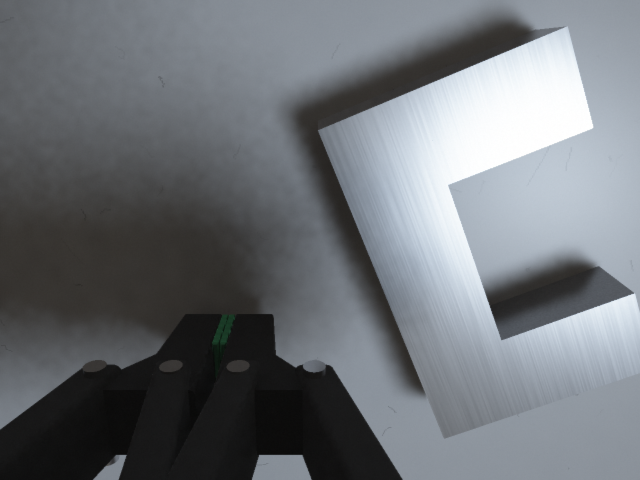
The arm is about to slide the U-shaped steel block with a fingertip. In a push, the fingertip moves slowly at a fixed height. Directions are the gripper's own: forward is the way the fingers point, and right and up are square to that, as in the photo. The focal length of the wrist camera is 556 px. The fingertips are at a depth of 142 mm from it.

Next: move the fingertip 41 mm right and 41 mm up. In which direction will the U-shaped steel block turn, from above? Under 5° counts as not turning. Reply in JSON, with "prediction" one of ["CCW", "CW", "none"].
{"prediction": "CW"}

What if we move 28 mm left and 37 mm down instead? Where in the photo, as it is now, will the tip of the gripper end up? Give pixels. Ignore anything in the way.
[135, 459]
